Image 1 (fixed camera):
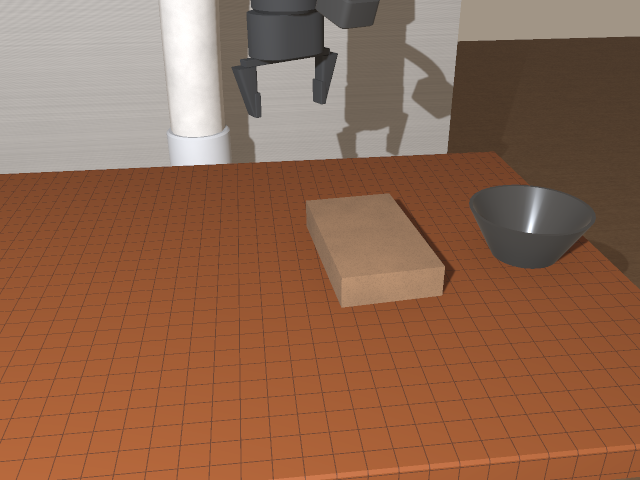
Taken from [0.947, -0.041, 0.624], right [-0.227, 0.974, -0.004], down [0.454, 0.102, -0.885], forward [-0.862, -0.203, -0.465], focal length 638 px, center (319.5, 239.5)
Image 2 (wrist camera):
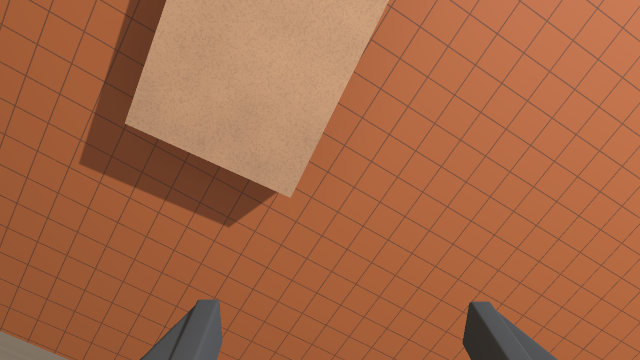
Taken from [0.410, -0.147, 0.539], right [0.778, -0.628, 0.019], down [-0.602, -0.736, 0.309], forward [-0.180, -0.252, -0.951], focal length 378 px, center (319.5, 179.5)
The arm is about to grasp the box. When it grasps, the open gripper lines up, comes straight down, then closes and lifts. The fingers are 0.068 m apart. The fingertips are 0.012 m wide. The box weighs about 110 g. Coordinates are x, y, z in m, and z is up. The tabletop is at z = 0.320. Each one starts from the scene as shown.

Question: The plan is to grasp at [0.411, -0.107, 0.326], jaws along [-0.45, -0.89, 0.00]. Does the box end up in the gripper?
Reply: No

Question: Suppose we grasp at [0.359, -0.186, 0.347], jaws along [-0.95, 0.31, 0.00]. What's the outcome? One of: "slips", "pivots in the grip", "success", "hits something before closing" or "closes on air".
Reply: slips
